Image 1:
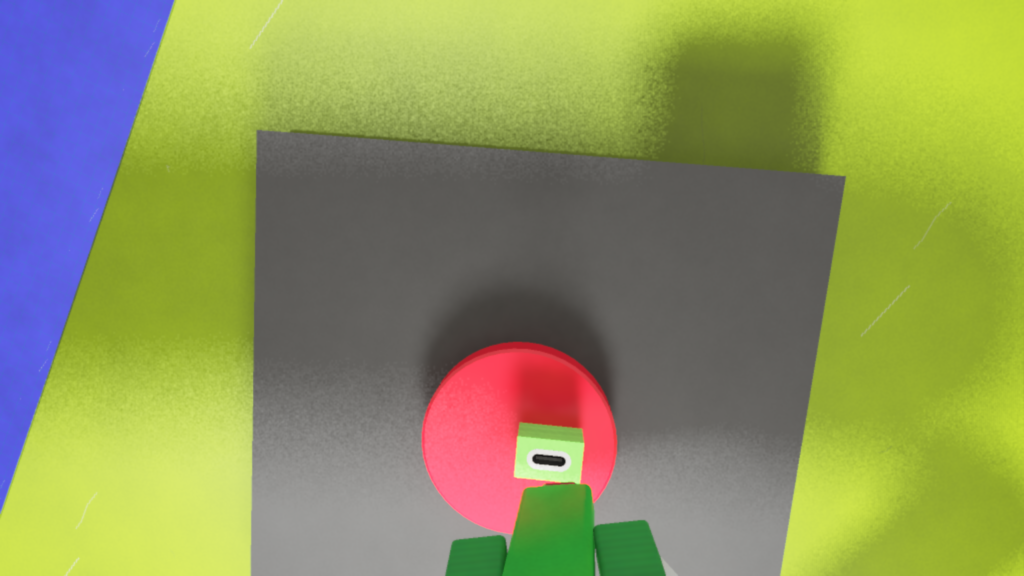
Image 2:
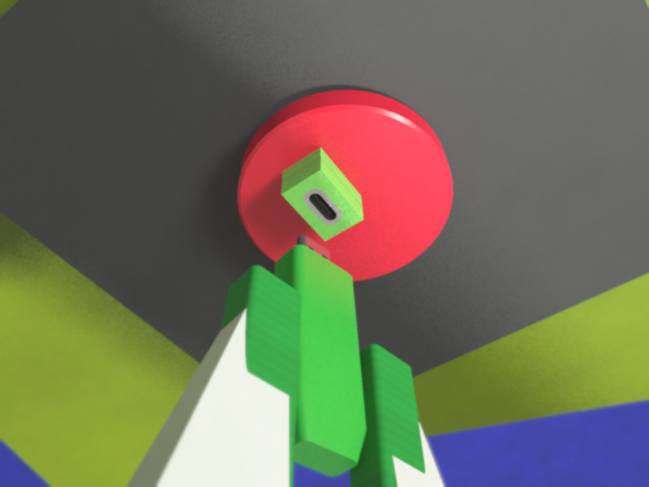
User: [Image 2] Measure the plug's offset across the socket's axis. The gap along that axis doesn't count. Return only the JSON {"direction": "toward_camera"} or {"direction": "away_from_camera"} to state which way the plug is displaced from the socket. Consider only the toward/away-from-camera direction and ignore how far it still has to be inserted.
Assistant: {"direction": "toward_camera"}

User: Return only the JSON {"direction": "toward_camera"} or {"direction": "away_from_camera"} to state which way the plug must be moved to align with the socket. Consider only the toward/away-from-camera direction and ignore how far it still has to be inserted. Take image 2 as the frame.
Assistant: {"direction": "away_from_camera"}

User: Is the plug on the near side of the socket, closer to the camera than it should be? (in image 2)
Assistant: Yes

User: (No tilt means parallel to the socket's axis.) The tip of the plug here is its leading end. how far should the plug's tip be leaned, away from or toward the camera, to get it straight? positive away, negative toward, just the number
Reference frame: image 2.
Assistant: +4°

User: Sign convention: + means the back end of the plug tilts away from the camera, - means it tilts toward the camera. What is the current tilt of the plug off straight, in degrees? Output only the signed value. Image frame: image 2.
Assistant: +4

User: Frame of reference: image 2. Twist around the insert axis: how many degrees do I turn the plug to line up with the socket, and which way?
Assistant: 12°, clockwise

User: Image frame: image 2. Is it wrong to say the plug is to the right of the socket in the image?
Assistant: Yes

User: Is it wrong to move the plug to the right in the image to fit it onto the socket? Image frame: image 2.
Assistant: No
